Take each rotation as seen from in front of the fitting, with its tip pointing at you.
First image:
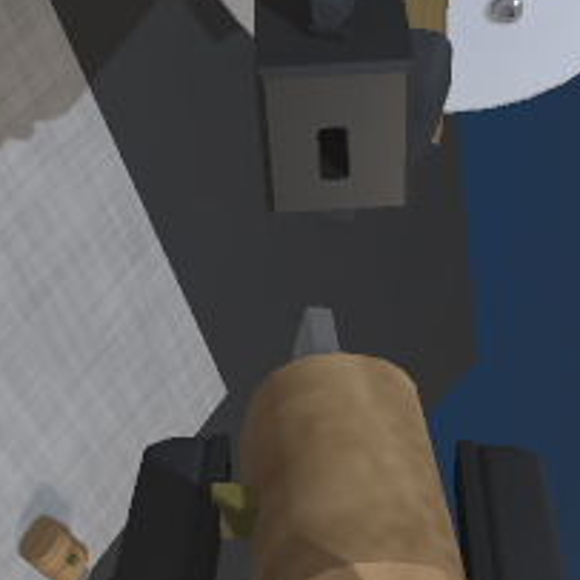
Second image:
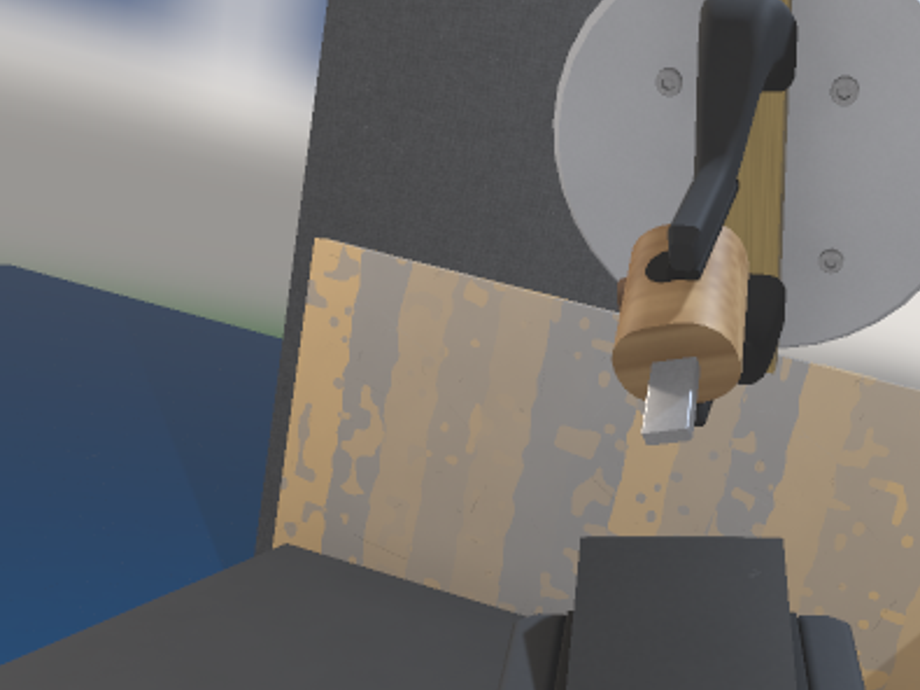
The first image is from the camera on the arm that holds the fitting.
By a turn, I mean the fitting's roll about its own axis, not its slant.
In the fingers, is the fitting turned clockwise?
no
